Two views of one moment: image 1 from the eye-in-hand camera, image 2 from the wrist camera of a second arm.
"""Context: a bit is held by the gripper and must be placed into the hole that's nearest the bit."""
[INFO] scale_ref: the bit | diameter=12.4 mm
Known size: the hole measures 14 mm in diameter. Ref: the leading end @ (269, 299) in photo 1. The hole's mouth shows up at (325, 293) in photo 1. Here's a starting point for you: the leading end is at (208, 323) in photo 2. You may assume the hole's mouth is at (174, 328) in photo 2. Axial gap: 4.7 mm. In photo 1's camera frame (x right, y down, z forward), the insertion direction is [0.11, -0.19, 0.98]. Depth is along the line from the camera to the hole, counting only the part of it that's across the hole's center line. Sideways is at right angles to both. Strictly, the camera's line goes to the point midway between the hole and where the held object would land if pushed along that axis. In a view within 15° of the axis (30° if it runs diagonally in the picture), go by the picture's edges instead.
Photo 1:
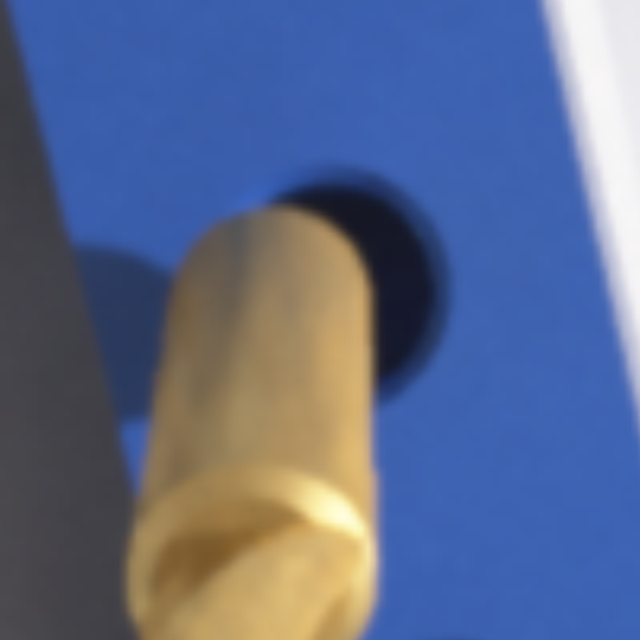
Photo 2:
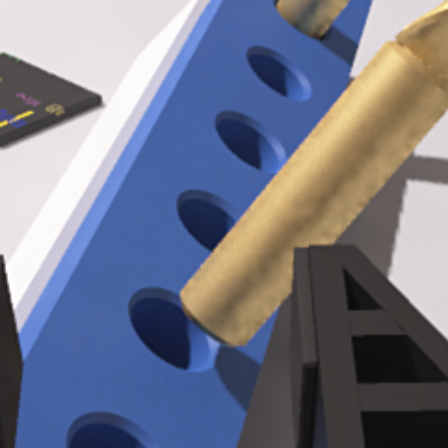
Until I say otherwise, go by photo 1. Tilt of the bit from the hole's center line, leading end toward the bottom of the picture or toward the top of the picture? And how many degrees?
up, 17°

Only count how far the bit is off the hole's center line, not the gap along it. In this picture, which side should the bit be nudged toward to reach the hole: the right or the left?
It should be nudged toward the right.

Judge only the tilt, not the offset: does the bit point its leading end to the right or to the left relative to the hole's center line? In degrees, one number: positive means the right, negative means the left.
-2

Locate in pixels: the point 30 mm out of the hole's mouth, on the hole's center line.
(307, 294)

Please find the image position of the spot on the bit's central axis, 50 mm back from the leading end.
(249, 604)

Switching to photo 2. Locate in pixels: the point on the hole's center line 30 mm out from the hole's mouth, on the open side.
(289, 192)

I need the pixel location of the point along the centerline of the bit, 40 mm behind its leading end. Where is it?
(387, 110)

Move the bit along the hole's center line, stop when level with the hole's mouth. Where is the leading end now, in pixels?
(191, 342)

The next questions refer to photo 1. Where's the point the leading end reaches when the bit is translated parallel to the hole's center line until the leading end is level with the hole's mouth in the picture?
(273, 298)

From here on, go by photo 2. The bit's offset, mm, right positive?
3.4 mm

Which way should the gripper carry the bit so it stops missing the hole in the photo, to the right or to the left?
It should carry it to the left.
